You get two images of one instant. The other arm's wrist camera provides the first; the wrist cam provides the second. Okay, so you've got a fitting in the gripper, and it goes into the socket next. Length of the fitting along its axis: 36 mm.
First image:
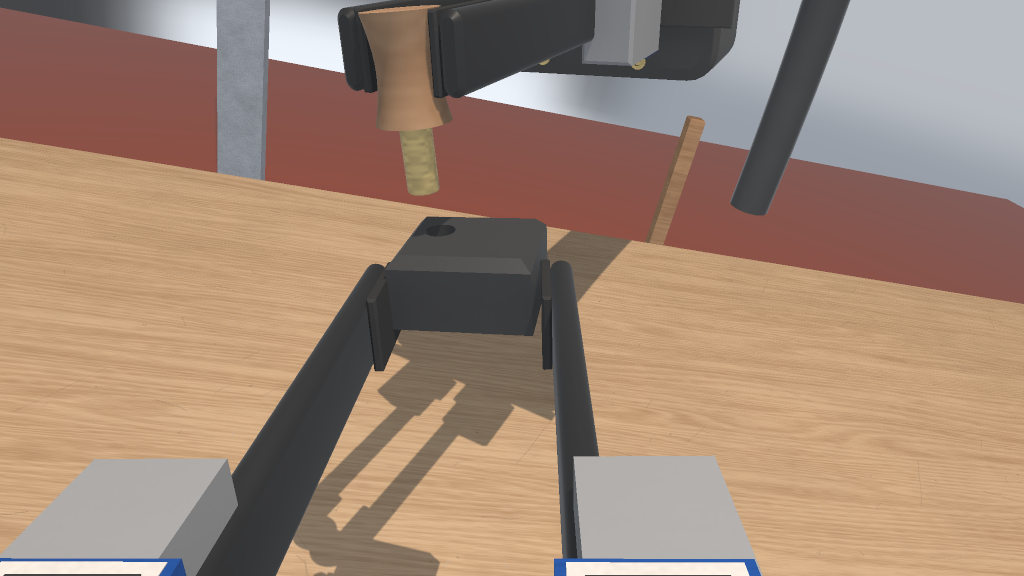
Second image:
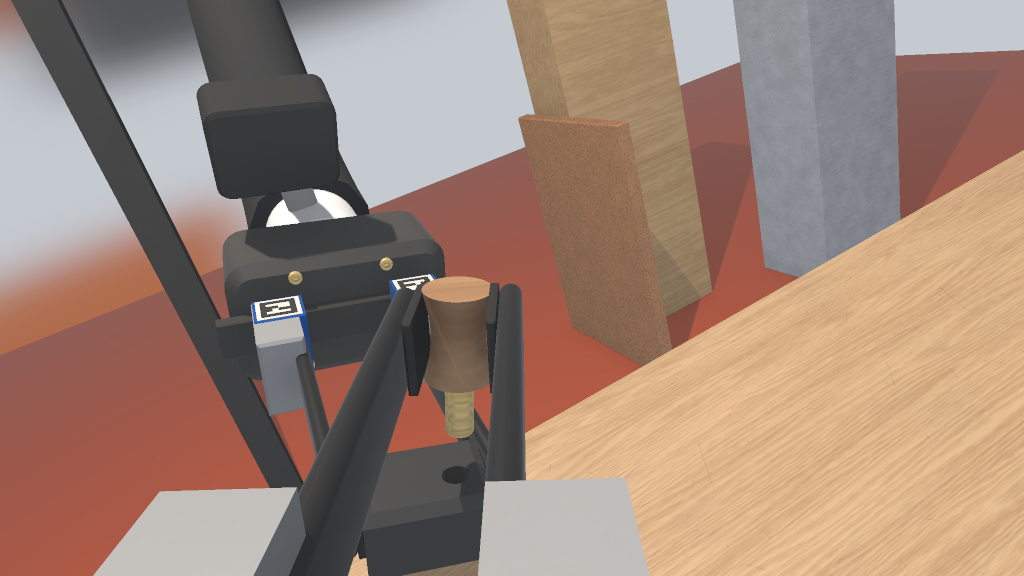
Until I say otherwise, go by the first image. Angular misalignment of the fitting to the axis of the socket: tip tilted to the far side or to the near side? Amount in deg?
near side, 1 degree
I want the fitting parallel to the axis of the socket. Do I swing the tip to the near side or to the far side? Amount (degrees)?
far side, 1 degree
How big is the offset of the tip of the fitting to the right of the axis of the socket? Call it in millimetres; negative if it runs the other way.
-3
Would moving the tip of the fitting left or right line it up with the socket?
right
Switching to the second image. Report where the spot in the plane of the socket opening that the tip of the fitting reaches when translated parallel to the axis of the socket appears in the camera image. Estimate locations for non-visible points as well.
[461, 466]
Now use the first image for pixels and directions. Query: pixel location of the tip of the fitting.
[424, 190]
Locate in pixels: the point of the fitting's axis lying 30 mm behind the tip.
[403, 41]
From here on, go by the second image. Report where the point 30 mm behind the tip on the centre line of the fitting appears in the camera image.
[458, 313]
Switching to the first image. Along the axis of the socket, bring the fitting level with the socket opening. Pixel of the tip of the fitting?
[428, 235]
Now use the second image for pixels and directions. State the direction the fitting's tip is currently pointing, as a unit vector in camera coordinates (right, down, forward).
[-0.02, 0.93, 0.36]
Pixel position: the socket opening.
[456, 474]
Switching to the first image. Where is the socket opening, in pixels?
[440, 230]
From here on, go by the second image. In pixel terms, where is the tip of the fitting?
[459, 430]
